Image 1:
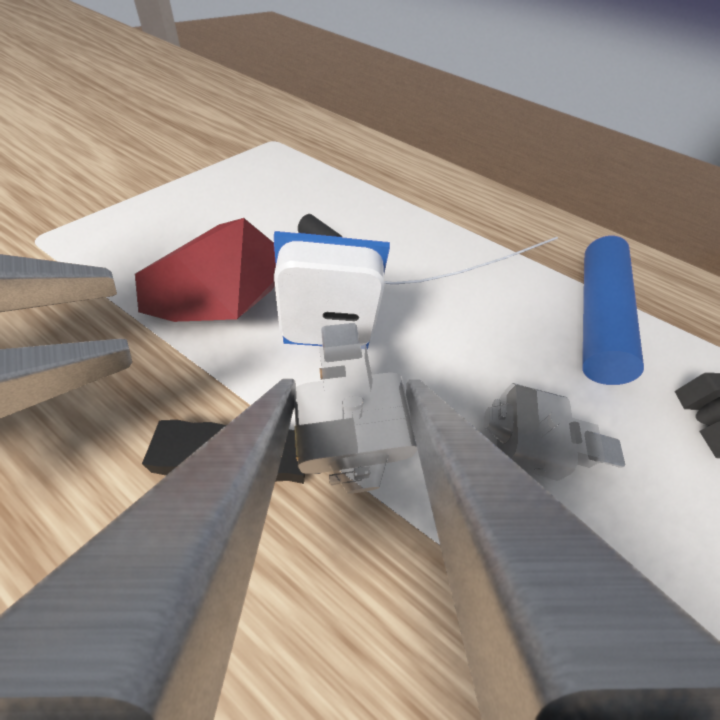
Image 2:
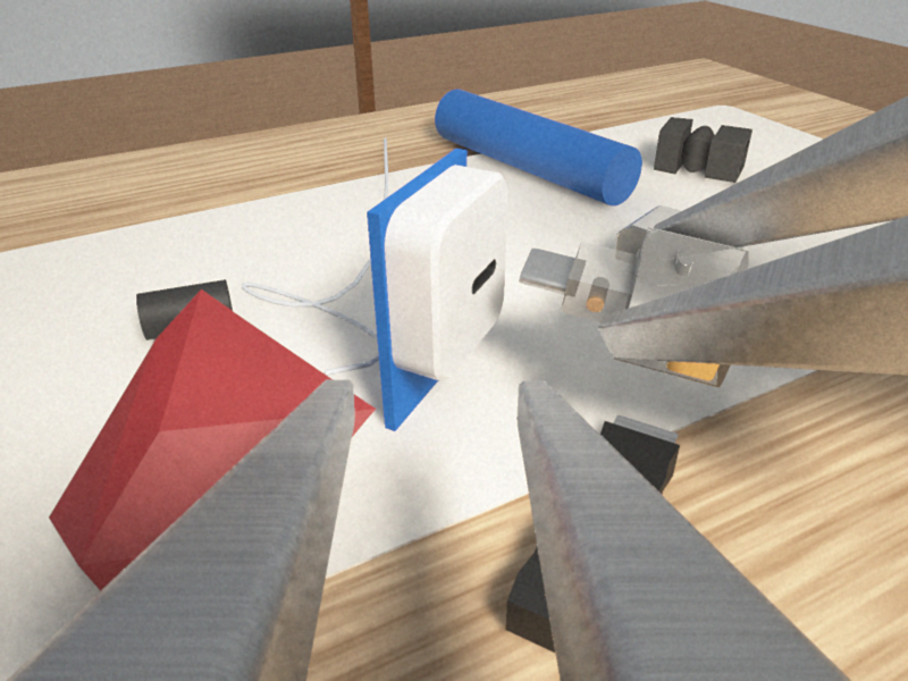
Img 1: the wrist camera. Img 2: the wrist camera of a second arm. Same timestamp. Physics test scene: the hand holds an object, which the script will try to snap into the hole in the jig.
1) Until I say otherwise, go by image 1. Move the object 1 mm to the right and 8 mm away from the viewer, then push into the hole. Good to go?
No. Tilt the object's rear end 9° to the left and 7° toward the viewer, pivoting on its tip. Roll it 5° clockwise, as seen from its rear end. Then make that move, and guide it straight in.
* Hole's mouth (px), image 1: x=340, y=316
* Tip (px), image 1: x=338, y=326
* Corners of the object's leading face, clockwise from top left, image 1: x=321, y=326, x=355, y=322, x=355, y=326, x=322, y=330
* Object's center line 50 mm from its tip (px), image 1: x=354, y=429
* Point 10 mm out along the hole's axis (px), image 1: x=340, y=331
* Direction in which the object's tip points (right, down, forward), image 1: [-0.15, -0.87, 0.47]
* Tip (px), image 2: x=525, y=264
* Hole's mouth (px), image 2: x=484, y=276
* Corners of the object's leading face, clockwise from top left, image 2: x=532, y=246, x=530, y=255, x=518, y=283, x=519, y=274
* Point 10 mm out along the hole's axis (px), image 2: x=512, y=283
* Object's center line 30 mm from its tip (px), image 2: x=622, y=288
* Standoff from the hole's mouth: 14 mm
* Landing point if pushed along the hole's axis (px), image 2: x=483, y=254
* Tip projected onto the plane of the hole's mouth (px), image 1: x=339, y=304
